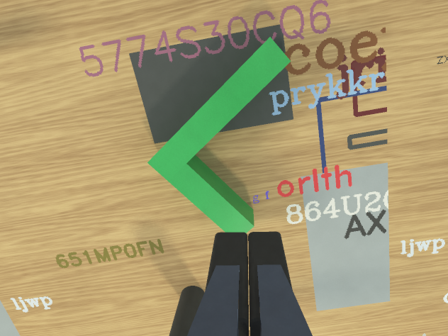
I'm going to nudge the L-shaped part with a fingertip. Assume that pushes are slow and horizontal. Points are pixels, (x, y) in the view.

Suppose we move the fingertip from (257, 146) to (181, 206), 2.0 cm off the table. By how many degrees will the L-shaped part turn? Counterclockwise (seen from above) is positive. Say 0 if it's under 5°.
-17
